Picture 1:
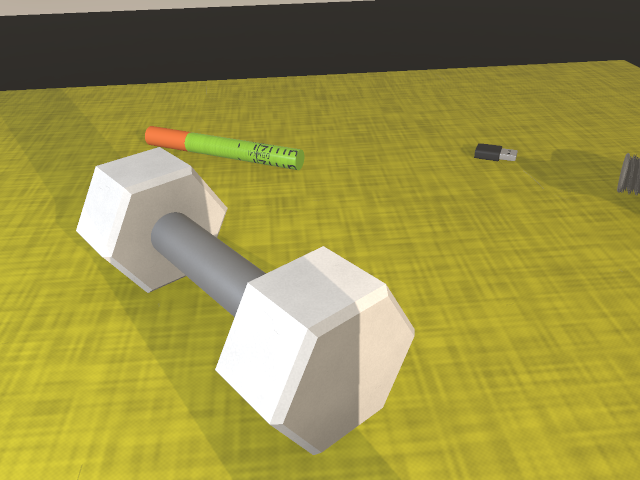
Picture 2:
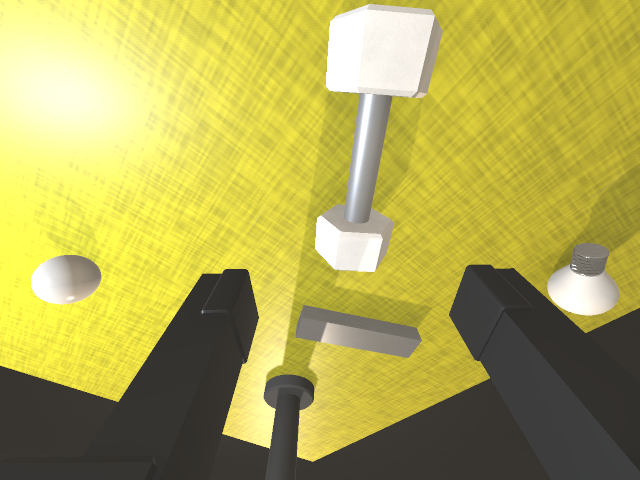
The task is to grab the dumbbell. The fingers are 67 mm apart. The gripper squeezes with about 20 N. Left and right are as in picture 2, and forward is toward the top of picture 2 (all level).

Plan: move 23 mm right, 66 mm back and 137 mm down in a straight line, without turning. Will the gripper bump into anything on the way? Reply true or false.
true
